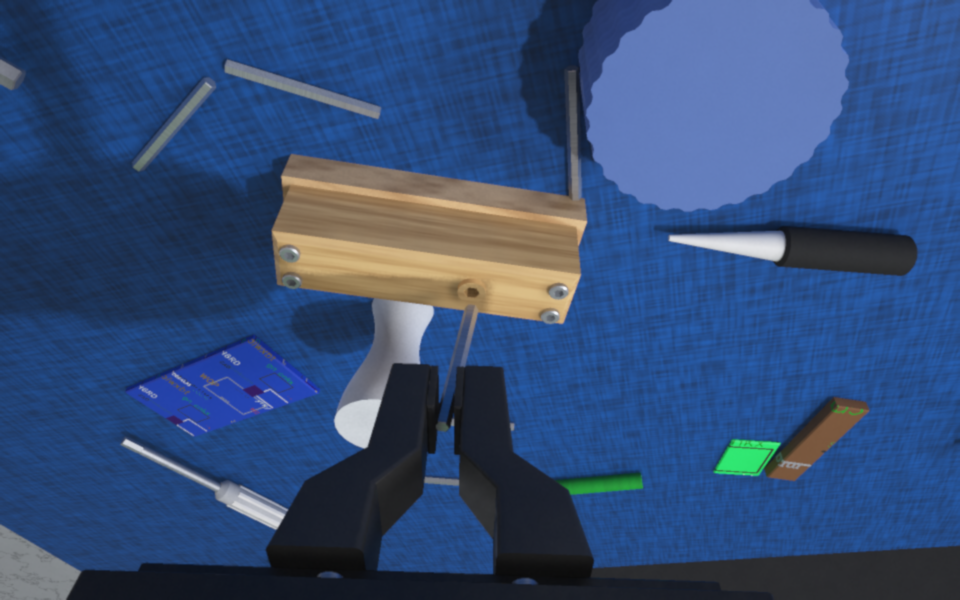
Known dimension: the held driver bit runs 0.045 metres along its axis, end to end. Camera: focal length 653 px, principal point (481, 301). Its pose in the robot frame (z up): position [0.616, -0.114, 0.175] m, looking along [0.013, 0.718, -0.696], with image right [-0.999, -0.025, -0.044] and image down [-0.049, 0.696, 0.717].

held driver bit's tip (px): (471, 308)
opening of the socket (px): (471, 293)
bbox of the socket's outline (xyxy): [464, 287, 478, 298]
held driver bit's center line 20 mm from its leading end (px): (459, 356)
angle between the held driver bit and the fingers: 8°
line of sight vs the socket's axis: 45°
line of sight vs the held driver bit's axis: 42°

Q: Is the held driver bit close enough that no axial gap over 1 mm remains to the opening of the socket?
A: no
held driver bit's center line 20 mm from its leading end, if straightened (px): (467, 362)
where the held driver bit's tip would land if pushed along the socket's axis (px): (472, 294)

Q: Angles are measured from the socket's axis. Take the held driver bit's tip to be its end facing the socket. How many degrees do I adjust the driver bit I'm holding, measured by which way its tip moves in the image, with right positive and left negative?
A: -6°

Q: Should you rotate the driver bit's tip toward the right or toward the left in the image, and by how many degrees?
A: Toward the left, 6°

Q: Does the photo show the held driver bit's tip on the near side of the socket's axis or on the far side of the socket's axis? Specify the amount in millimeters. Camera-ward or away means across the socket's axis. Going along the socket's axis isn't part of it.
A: 0.6 mm to the far side

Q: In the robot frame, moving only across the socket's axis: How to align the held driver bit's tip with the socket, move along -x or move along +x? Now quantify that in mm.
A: 0.4 mm +x

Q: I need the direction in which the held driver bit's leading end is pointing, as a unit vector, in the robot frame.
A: [-0.11, 0.10, -0.99]

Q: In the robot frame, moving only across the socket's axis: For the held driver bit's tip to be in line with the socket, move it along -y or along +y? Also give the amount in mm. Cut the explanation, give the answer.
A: 0.6 mm -y

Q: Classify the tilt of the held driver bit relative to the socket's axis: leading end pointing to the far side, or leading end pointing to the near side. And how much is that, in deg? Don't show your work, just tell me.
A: 5° to the far side
